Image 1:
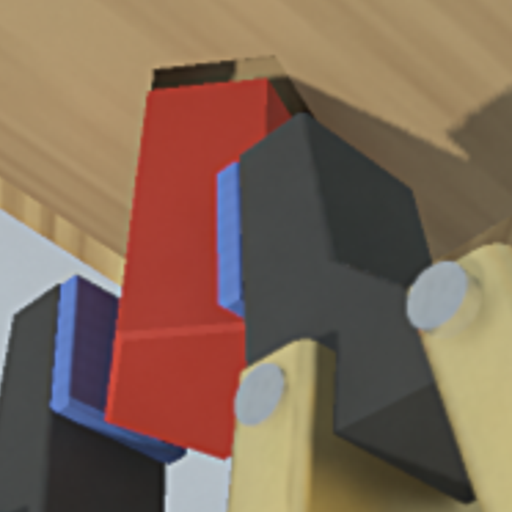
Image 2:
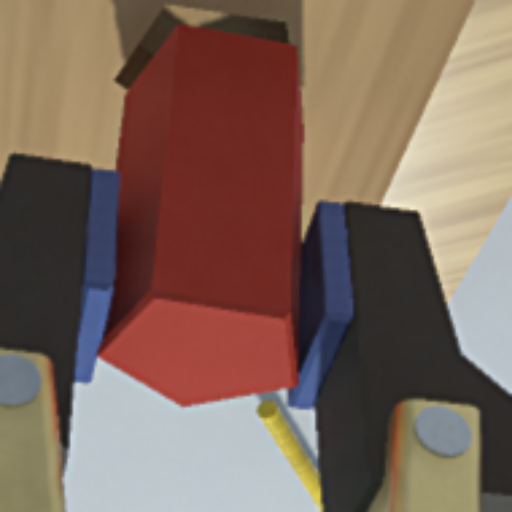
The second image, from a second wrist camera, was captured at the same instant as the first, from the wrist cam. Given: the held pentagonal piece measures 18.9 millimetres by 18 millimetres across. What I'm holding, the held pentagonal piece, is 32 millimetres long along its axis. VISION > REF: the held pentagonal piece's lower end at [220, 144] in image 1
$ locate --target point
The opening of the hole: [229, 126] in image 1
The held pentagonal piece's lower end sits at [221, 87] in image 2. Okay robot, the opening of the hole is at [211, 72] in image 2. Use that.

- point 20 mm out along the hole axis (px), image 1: [215, 271]
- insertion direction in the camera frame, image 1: [0.08, -0.73, 0.68]
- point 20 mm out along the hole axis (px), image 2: [207, 227]
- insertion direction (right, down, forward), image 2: [0.02, -0.82, 0.57]
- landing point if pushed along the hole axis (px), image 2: [221, 73]
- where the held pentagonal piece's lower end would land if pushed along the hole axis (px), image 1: [222, 131]

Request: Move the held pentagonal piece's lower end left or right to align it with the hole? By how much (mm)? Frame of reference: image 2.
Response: 1 mm left

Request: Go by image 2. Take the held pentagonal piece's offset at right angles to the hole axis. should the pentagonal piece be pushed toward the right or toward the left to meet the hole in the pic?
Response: toward the left

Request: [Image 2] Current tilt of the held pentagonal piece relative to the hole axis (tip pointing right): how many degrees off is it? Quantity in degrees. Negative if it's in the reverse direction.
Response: 2

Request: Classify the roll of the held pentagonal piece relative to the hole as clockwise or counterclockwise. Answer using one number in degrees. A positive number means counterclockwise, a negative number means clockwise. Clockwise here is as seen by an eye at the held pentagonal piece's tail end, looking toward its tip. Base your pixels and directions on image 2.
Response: -1

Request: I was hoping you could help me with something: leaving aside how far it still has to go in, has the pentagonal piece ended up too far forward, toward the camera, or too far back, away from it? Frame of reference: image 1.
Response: back
